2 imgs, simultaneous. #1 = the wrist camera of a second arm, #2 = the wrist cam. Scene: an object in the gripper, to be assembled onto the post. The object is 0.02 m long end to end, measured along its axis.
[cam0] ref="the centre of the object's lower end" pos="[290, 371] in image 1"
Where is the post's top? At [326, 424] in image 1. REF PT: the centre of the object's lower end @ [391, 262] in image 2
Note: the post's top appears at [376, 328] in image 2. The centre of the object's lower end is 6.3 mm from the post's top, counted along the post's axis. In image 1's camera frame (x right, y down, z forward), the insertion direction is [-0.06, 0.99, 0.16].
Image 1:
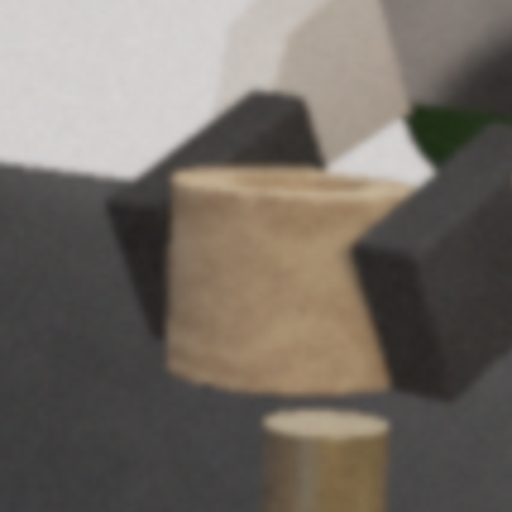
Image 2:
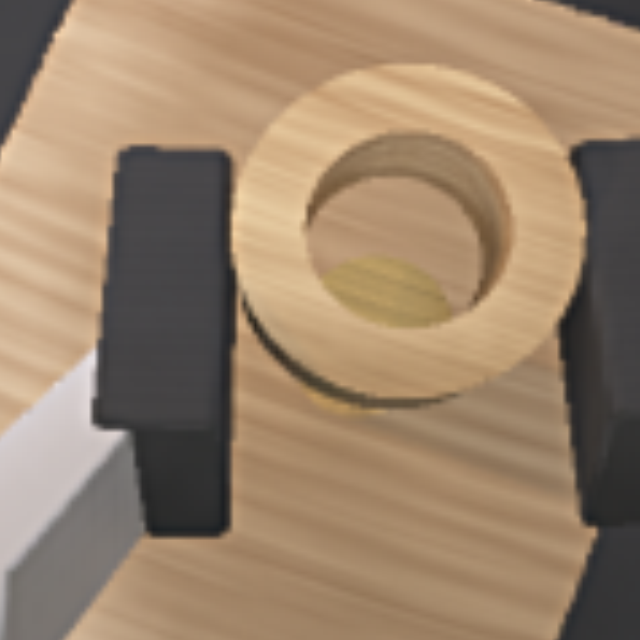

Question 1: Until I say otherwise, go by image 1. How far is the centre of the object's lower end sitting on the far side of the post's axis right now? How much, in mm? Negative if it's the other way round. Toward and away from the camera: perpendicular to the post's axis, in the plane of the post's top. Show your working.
Leading end at [290, 371], post at [326, 424]
Gap along the axis ≈ 6.3 mm
Pushed straight on, it lands at [287, 428]
Its miss has a component of 6.1 px to the near side
Scale that way ≈ 1.84 px/mm
Offset = 6.1 / 1.84 = 3.3 mm
Final answer: -3.3
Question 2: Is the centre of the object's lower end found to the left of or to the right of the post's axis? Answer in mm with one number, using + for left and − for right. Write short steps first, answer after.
Leading end at [290, 371], post at [326, 424]
Gap along the axis ≈ 6.3 mm
Pushed straight on, it lands at [287, 428]
Its miss has a component of 38.6 px left
Scale that way ≈ 9.27 px/mm
Offset = 38.6 / 9.27 = 4.2 mm
Final answer: 4.2
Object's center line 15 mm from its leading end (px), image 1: [295, 233]
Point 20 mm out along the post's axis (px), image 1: [334, 243]
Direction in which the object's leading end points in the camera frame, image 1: [-0.06, 0.99, 0.16]
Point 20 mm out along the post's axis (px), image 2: [391, 306]
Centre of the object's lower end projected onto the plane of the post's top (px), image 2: [386, 271]
